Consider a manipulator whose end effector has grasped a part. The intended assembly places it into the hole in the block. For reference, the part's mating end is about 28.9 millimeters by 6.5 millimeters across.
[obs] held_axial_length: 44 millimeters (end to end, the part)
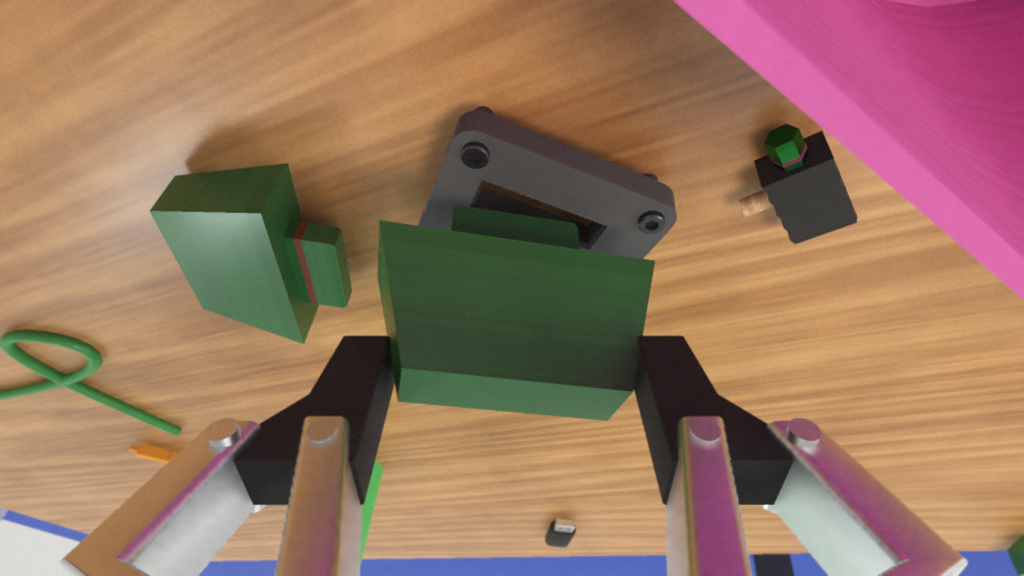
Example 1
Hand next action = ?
Tilt the part's tail end 5° left, pivoting on its tip. Roll it 9° clockwise, as seen from its tail end. Move the part 5.7 mm right. Then push it straight in.
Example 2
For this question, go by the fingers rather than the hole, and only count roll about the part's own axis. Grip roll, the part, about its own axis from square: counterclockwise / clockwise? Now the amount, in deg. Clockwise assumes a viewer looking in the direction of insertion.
Clockwise, 12°
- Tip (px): (513, 223)
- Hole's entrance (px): (538, 216)
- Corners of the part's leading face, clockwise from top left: (456, 204), (574, 223), (566, 240), (453, 223)
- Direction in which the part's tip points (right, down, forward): [0.00, -0.80, 0.59]
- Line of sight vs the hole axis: 44°
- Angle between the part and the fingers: 19°
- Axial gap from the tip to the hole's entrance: 2.6 mm
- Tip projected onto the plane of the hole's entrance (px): (514, 215)
